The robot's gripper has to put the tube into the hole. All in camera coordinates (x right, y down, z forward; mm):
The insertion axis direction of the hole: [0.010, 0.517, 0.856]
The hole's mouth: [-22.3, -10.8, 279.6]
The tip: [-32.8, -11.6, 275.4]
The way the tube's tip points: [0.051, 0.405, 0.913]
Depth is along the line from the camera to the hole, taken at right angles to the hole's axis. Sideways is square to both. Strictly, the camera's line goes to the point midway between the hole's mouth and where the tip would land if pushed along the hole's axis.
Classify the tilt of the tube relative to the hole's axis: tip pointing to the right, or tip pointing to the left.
Right
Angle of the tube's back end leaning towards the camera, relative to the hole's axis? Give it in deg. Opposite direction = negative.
7
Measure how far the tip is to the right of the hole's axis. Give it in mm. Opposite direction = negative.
-10.7
